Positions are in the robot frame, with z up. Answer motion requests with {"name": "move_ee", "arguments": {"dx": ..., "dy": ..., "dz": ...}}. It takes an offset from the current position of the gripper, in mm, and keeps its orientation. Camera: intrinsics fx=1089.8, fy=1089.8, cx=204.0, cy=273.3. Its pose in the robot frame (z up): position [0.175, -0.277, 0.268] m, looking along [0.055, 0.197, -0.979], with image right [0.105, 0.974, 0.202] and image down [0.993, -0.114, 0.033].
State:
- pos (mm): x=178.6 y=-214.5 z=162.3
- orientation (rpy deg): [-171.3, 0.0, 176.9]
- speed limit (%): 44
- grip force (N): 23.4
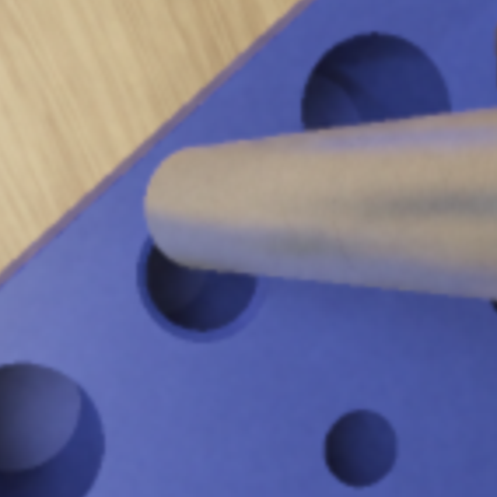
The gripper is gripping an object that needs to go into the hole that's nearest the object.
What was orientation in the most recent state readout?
[-171.3, 0.0, 176.9]
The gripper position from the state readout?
x=178.6 y=-214.5 z=162.3
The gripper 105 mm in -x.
{"name": "move_ee", "arguments": {"dx": -105.0, "dy": 0.0, "dz": 0.0}}
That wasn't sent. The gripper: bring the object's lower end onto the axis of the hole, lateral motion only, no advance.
{"name": "move_ee", "arguments": {"dx": 13.1, "dy": 1.6, "dz": 0.0}}
